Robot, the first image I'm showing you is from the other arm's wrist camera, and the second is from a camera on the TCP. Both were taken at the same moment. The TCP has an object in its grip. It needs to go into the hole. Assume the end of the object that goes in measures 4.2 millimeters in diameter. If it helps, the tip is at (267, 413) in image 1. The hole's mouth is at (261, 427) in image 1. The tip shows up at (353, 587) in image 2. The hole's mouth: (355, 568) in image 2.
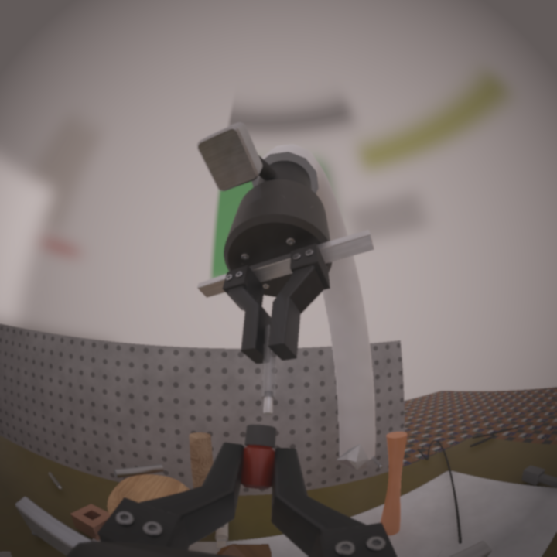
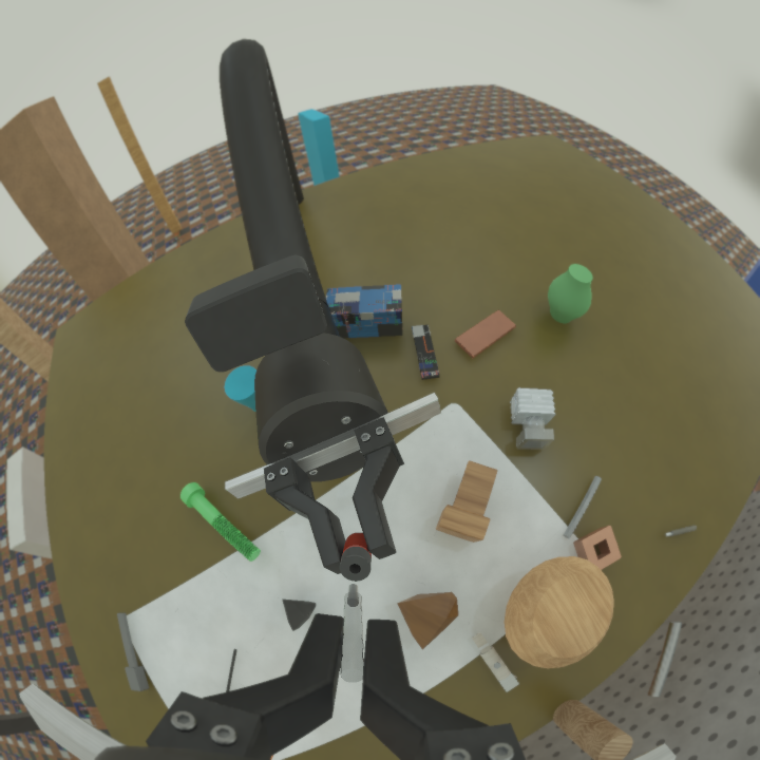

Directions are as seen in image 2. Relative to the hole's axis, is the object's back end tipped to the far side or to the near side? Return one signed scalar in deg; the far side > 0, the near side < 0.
1

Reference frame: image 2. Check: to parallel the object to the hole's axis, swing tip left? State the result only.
no

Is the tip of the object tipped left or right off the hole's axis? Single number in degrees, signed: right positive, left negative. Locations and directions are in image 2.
-4

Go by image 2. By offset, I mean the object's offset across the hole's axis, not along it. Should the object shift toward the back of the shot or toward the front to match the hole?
Toward the front

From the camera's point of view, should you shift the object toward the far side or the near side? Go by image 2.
The near side
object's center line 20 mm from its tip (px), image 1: (269, 375)
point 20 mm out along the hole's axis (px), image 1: (265, 385)
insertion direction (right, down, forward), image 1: [-0.06, 0.72, -0.70]
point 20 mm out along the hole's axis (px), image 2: (351, 593)
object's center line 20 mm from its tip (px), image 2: (352, 616)
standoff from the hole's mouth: 7.6 mm
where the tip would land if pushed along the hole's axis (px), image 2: (354, 578)
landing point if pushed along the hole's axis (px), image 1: (266, 429)

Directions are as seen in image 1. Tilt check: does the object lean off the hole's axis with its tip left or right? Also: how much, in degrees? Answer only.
3° right

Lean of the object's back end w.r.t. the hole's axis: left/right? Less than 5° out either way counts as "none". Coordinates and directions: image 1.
none

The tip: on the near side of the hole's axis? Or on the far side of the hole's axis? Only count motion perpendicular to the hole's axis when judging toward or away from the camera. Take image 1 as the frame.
far side

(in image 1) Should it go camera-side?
Yes.
